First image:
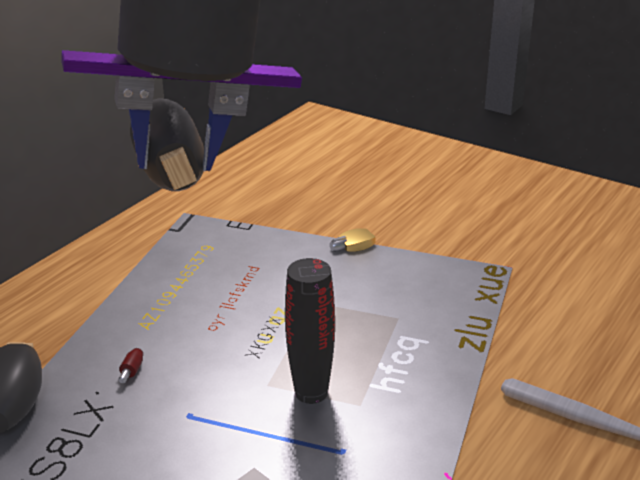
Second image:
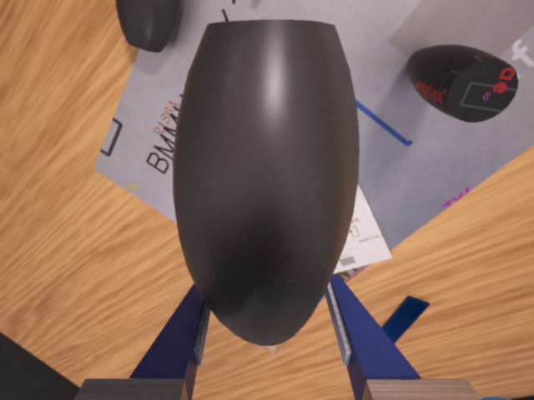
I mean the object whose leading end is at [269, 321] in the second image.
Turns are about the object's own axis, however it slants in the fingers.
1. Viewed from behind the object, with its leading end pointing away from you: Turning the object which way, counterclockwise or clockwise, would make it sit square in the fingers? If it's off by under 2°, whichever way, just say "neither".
counterclockwise
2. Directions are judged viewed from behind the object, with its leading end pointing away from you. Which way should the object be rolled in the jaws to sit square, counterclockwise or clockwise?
counterclockwise
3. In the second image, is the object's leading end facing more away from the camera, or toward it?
away
